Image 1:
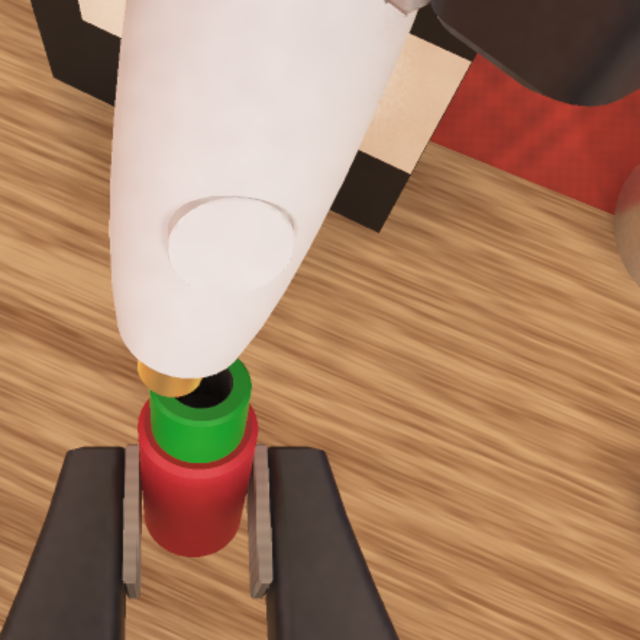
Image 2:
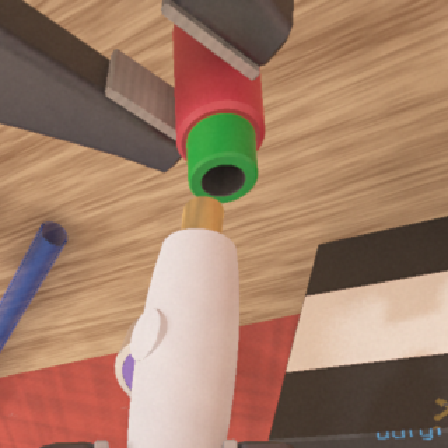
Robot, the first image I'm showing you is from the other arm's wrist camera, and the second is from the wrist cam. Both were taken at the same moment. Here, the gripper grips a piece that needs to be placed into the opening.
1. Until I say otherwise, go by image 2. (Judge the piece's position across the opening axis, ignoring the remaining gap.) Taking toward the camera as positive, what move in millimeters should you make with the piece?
-6.6 mm
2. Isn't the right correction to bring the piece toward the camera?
No
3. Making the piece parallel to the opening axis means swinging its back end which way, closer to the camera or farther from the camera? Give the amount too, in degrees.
5° closer
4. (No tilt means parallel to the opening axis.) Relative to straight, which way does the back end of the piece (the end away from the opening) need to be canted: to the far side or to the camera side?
Camera side
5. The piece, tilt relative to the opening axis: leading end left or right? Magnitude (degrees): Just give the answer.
9° right
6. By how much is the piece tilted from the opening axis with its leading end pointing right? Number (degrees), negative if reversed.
9
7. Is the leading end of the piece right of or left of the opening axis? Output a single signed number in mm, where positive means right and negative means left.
-2.9
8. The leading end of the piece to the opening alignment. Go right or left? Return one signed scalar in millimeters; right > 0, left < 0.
2.9
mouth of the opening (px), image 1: [200, 381]
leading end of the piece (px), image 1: [169, 370]
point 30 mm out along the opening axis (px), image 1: [219, 76]
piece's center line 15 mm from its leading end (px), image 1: [206, 233]
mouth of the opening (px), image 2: [223, 181]
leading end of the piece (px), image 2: [204, 208]
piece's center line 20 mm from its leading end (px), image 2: [187, 347]
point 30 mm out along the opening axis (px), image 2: [234, 364]
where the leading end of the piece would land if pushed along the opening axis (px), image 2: [201, 149]
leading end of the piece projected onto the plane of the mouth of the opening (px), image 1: [169, 436]
